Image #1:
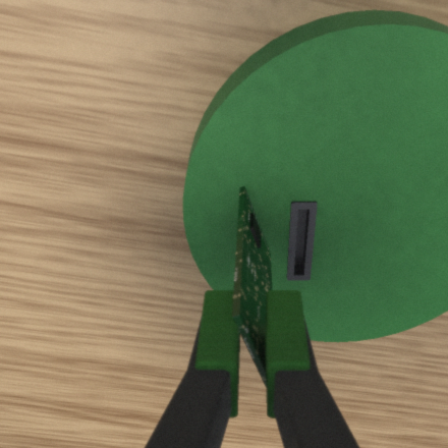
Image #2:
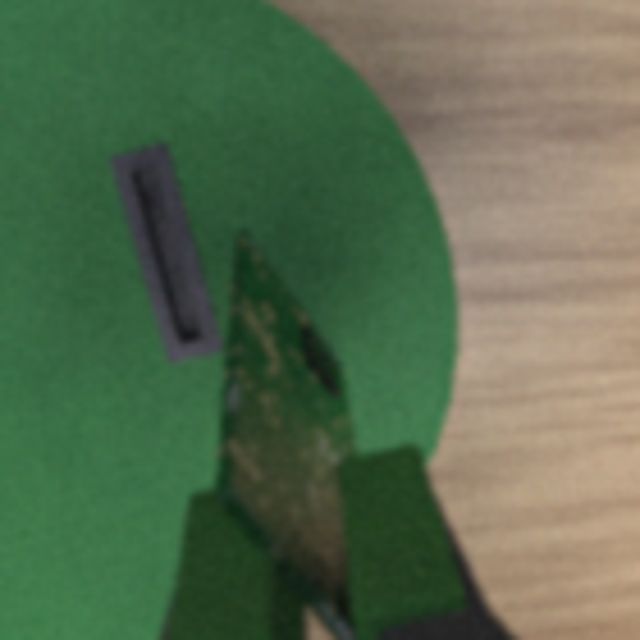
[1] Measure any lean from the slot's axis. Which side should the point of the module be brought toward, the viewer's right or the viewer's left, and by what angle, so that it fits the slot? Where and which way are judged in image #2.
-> The viewer's right, 3°
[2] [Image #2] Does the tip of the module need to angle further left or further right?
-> Further right
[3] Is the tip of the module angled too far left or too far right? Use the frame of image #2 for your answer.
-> Too far left
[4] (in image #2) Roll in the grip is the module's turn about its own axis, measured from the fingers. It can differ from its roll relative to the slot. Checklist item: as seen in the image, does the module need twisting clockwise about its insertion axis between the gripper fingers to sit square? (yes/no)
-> Yes
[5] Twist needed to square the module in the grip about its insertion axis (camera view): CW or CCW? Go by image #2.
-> CW
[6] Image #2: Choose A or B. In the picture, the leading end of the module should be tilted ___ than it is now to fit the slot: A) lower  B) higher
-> A
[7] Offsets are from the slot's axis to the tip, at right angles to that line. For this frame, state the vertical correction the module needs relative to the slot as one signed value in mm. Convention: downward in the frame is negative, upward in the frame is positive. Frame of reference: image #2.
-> +5.8 mm
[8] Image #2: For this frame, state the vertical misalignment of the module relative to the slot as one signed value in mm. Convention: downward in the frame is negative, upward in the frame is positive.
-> -5.8 mm
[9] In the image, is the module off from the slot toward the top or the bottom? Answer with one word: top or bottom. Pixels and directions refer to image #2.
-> bottom
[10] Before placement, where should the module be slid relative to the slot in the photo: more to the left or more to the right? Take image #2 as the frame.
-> It should be slid more to the left.
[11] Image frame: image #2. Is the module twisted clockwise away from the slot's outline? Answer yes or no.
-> No
